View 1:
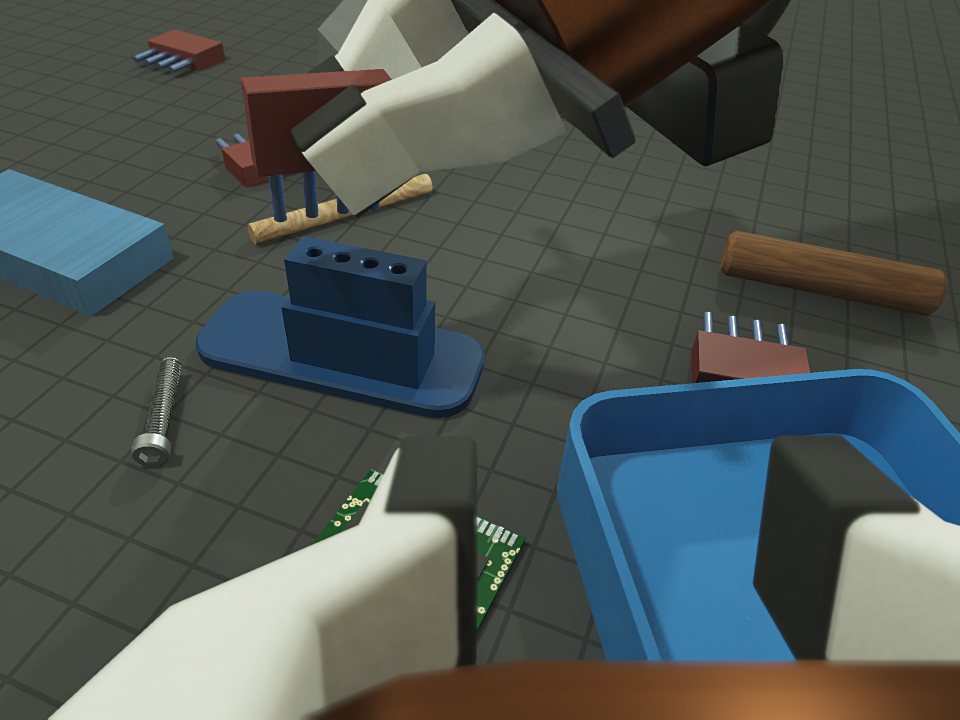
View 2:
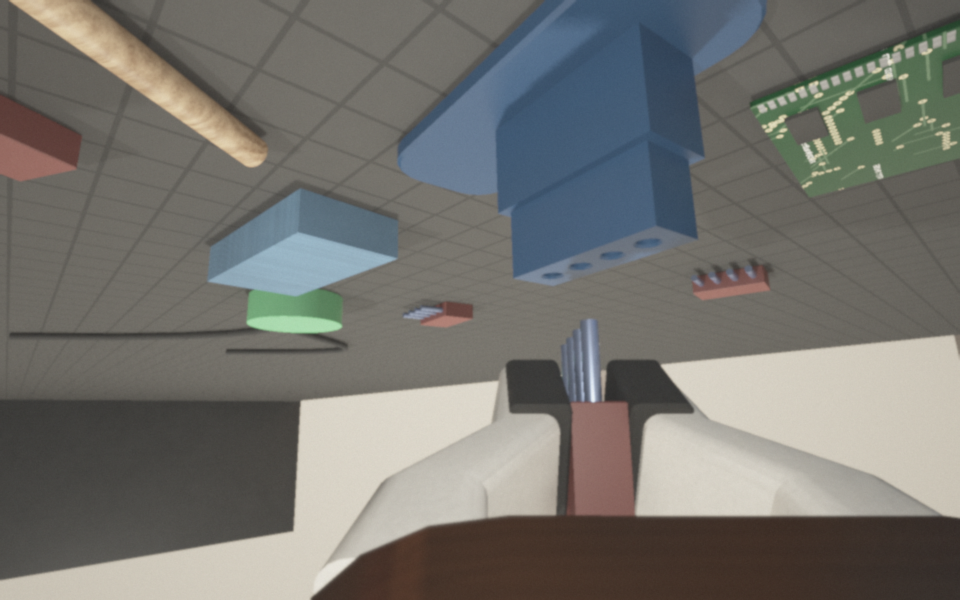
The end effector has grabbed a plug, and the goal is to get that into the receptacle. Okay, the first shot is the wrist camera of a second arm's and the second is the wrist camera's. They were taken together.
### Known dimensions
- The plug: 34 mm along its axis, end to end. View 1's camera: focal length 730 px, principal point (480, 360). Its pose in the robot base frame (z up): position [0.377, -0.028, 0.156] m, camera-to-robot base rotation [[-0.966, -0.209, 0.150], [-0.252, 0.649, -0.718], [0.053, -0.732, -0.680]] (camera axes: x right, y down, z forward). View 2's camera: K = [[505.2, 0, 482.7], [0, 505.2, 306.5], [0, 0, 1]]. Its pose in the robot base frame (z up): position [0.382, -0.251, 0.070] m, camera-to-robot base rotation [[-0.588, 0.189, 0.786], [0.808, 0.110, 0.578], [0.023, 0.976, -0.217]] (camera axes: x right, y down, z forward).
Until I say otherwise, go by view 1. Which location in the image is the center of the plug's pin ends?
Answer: (328, 213)
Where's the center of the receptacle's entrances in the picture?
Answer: (355, 259)
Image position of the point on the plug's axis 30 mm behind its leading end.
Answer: (320, 97)
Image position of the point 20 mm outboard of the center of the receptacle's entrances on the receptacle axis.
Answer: (350, 193)
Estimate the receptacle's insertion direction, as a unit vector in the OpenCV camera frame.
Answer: [-0.05, 0.73, 0.68]
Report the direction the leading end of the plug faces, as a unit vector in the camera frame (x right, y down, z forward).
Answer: [-0.08, 0.75, 0.65]
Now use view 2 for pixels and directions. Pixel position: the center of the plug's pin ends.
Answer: (577, 334)
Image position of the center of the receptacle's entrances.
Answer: (595, 261)
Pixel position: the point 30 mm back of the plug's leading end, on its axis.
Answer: (584, 494)
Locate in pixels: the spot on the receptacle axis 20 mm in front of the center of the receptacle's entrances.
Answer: (603, 364)
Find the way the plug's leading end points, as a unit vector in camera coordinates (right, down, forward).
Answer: [0.00, -0.97, 0.25]
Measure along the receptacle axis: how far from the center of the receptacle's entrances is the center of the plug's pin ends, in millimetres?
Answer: 13.4 mm
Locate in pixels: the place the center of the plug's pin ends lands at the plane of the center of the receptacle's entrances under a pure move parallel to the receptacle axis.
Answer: (572, 269)
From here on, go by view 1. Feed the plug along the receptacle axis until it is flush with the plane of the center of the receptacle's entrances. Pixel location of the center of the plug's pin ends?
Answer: (332, 256)
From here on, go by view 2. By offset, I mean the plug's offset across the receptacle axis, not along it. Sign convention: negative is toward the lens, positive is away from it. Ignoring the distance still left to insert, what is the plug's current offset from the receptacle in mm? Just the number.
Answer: 4.7
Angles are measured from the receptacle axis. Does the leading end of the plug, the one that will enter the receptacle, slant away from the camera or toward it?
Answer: away
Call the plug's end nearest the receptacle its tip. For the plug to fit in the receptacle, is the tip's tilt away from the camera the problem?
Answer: Yes
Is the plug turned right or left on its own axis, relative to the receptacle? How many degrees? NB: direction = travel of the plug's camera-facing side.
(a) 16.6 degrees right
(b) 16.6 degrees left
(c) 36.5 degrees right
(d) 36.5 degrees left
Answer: d
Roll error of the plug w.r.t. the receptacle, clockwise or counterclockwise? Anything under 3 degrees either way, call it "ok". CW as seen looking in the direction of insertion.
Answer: counterclockwise
